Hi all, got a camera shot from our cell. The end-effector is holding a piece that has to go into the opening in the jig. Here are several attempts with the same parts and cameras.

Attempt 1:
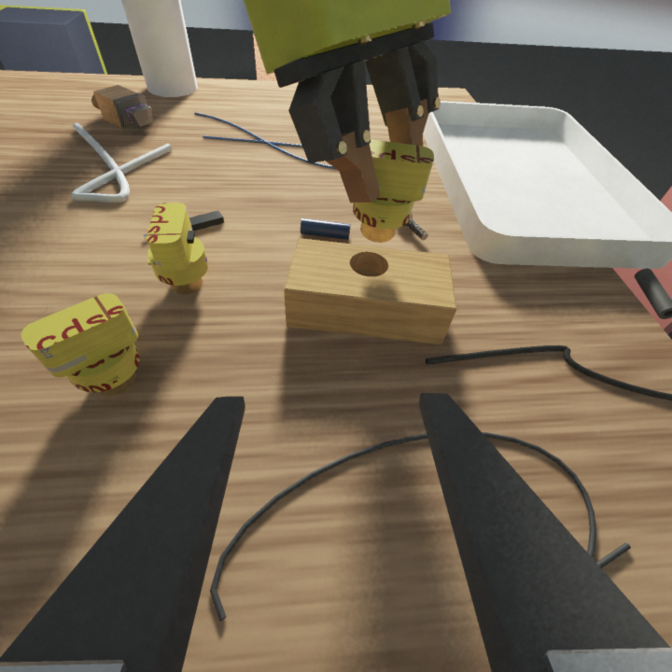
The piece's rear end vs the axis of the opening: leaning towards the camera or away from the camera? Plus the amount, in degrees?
Towards, 2°
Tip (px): [377, 231]
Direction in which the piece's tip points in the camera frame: [-0.08, 0.61, 0.79]

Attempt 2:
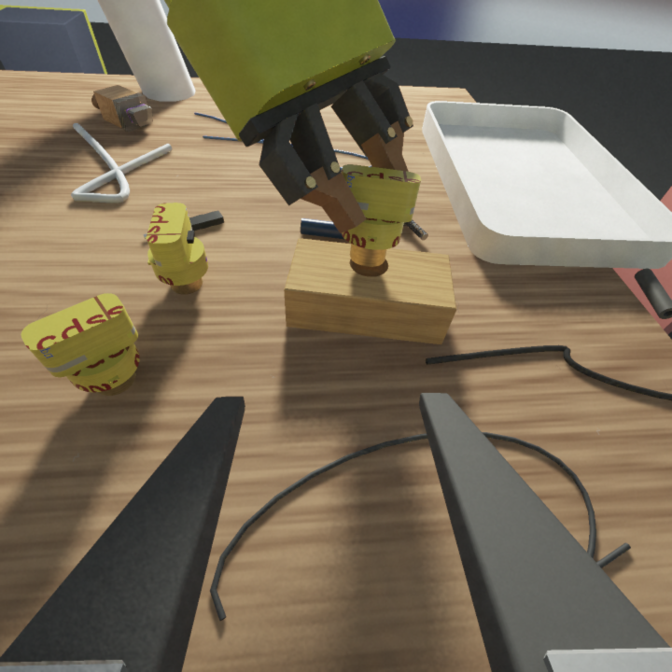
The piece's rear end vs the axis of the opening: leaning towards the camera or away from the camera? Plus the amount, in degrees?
Away, 10°
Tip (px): [367, 258]
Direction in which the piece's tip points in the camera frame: [-0.10, 0.76, 0.64]

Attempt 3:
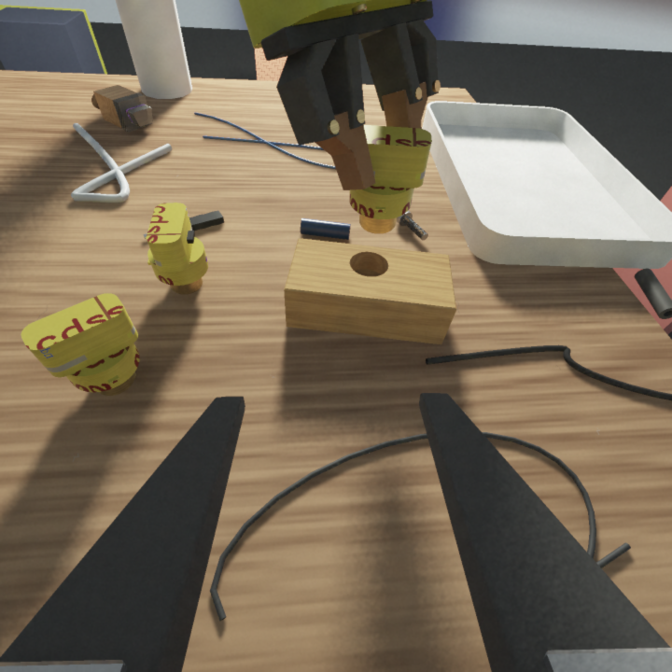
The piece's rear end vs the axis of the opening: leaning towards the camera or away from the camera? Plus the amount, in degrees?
Towards, 3°
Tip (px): [377, 222]
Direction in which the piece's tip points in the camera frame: [-0.01, 0.60, 0.80]

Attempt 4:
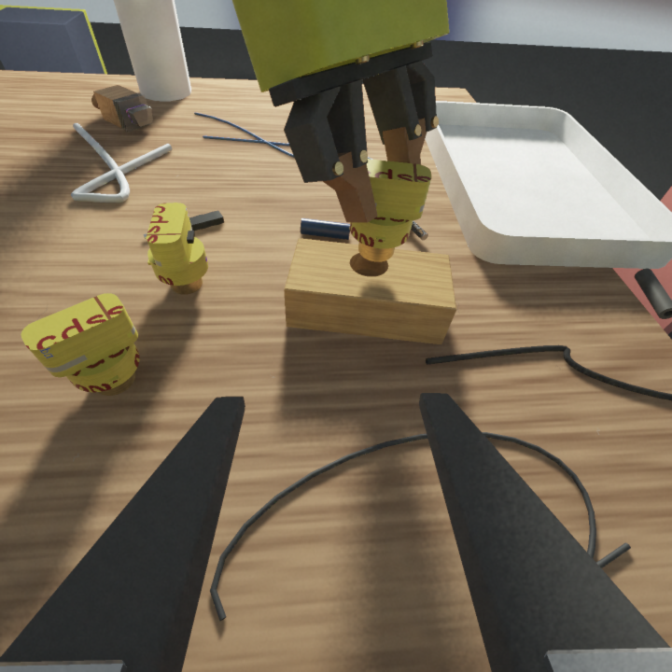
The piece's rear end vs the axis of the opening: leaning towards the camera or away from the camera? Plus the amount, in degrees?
0°
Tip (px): [375, 251]
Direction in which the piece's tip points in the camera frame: [-0.06, 0.64, 0.77]

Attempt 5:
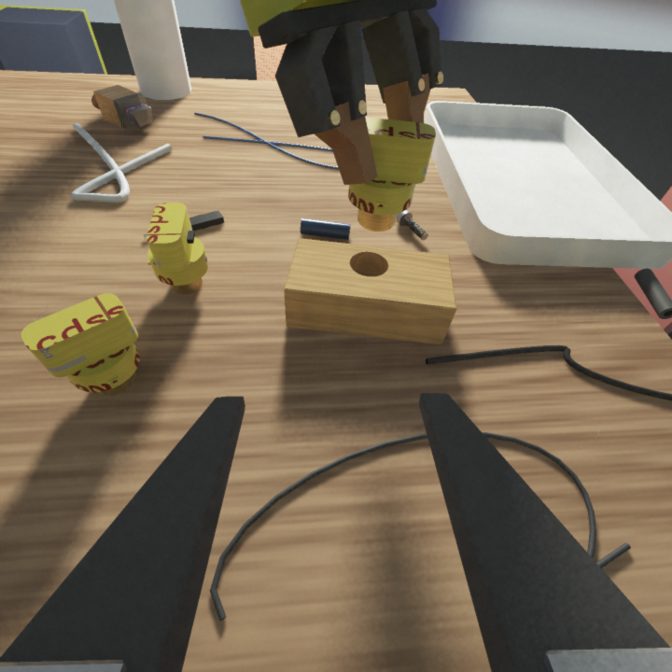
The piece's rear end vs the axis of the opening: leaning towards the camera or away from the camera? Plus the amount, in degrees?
0°
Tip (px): [376, 221]
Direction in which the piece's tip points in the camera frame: [-0.06, 0.63, 0.77]

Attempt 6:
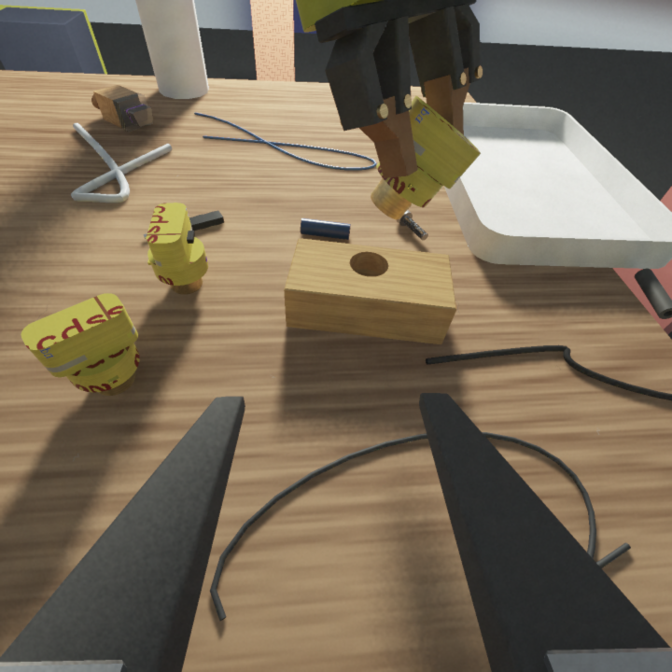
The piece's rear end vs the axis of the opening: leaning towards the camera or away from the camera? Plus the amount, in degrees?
Away, 11°
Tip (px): [385, 207]
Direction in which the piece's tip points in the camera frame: [-0.55, 0.59, 0.59]

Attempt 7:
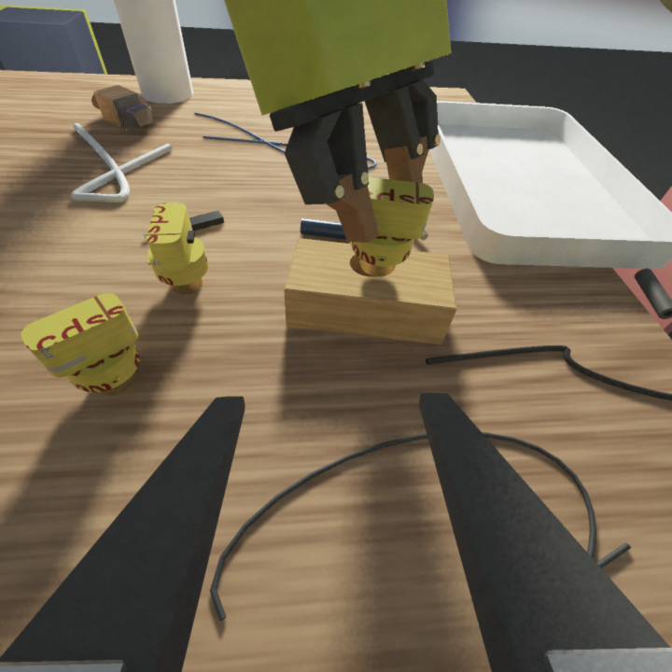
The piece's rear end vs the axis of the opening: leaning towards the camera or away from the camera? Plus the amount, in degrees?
Towards, 3°
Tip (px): [377, 264]
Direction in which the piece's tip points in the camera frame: [-0.06, 0.59, 0.81]

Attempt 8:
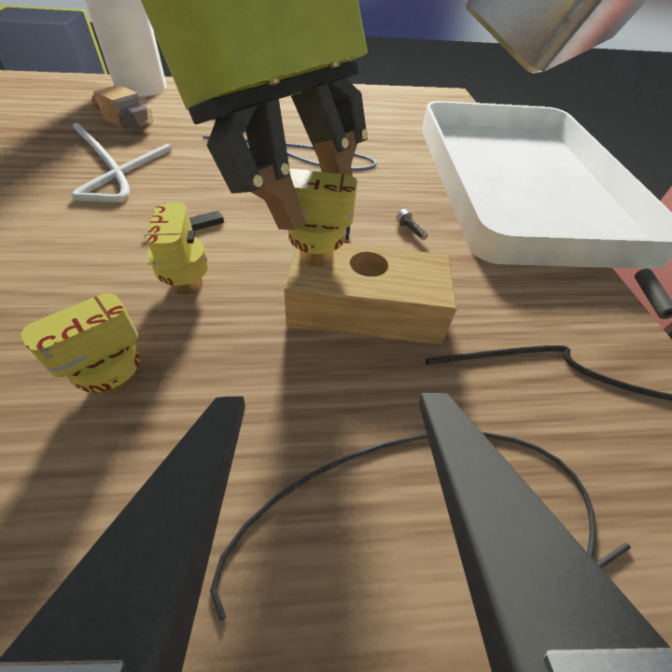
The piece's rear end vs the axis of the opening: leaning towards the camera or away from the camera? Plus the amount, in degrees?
0°
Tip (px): [316, 255]
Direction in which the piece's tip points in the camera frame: [-0.05, 0.63, 0.77]
